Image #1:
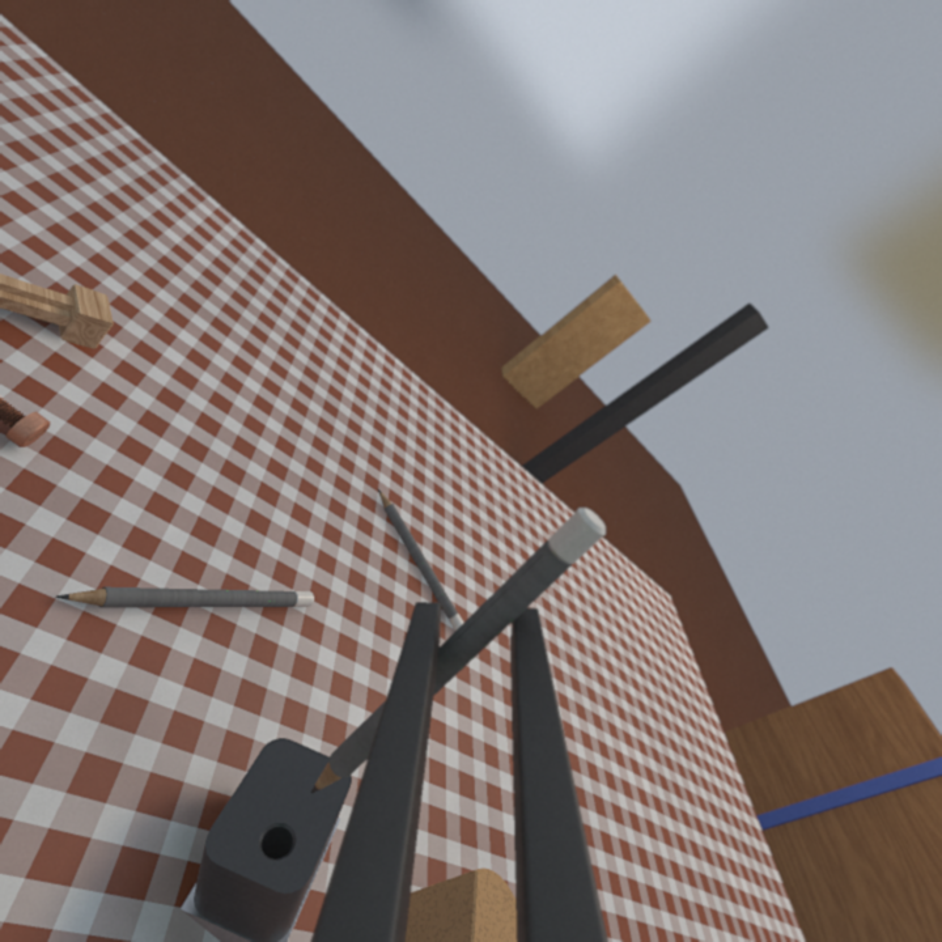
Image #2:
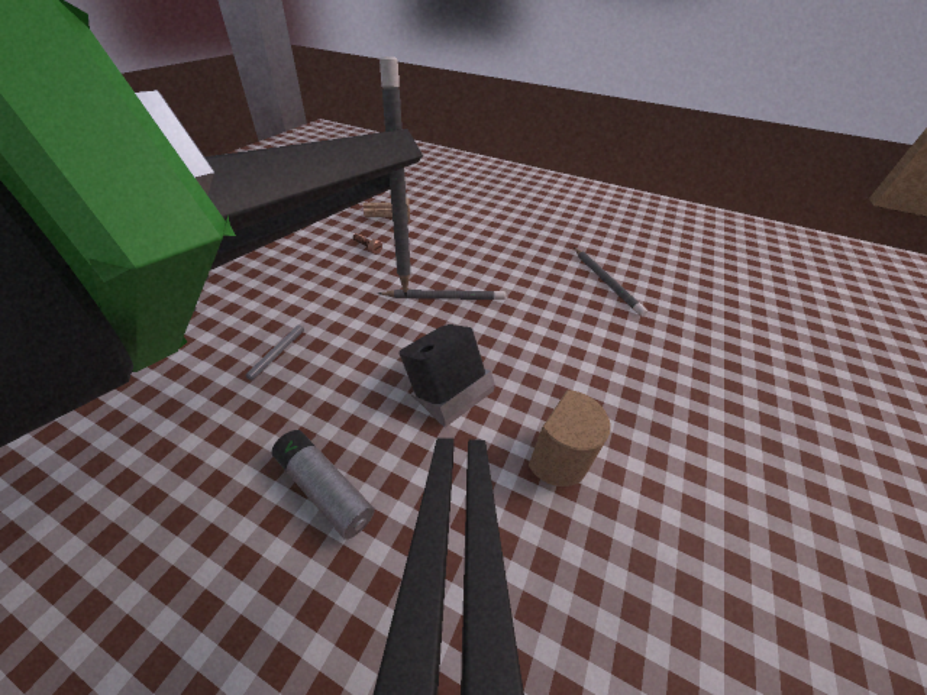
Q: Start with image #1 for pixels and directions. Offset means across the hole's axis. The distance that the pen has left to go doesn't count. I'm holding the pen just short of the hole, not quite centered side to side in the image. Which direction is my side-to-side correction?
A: Leftward.

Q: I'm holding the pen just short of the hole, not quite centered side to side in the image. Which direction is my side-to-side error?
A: Rightward.

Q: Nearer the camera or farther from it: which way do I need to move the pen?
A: Farther from it.

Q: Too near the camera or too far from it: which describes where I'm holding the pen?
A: Too near the camera.

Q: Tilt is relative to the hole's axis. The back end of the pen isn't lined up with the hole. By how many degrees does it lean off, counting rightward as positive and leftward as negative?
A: +20°

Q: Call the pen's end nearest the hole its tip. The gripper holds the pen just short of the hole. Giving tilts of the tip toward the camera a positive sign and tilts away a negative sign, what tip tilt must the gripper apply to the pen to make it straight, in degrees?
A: -3°

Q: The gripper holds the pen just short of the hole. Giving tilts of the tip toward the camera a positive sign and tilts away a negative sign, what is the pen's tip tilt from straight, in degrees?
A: +3°

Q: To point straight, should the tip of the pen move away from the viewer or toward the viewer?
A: away
